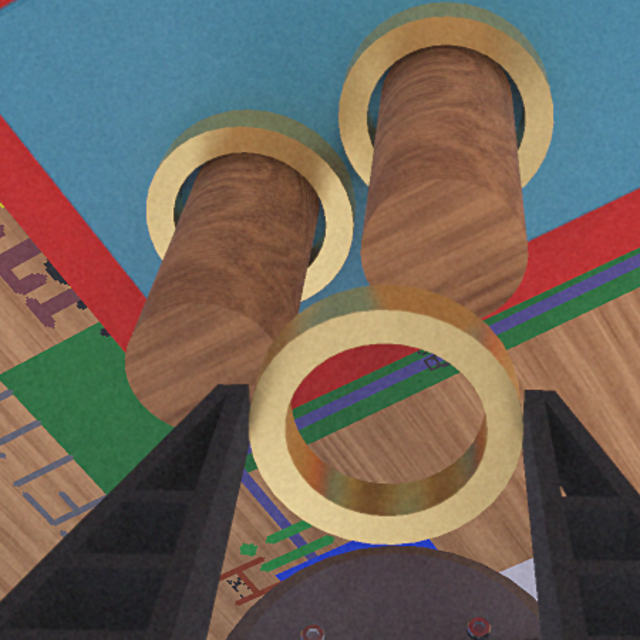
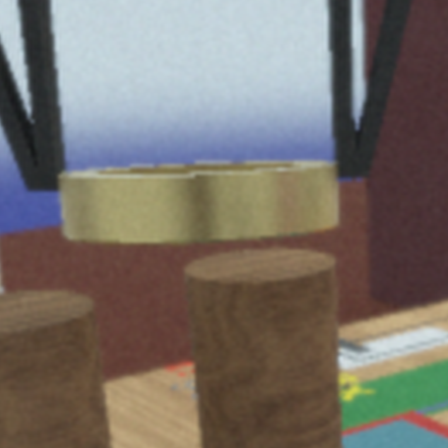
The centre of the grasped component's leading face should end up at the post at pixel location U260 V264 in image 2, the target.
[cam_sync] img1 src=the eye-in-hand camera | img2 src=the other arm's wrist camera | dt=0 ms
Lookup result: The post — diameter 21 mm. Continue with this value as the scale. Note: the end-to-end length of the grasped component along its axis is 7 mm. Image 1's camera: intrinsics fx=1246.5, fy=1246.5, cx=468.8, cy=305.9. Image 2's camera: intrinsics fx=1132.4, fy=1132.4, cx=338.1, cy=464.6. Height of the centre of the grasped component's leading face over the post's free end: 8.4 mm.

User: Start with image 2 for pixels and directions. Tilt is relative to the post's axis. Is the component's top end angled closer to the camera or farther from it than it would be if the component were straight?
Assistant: It's angled farther from the camera.
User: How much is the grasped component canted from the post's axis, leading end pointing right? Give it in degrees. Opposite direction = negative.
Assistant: -1
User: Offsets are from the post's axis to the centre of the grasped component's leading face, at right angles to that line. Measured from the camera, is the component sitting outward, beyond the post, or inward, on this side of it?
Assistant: Inward
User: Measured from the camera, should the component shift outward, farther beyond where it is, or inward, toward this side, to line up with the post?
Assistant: Outward
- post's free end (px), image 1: (444, 255)
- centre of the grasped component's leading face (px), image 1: (388, 402)
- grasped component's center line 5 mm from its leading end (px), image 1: (387, 423)
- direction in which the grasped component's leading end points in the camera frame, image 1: [-0.03, -0.44, 0.90]
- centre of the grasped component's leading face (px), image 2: (203, 229)
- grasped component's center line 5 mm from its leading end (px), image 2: (200, 187)
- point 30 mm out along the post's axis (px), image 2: (244, 34)
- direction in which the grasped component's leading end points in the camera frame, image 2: [0.04, 0.95, 0.30]
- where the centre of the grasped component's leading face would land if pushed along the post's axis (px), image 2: (209, 296)
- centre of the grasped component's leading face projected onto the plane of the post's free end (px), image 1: (391, 365)
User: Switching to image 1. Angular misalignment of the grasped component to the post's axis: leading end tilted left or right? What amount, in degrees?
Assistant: left, 1°
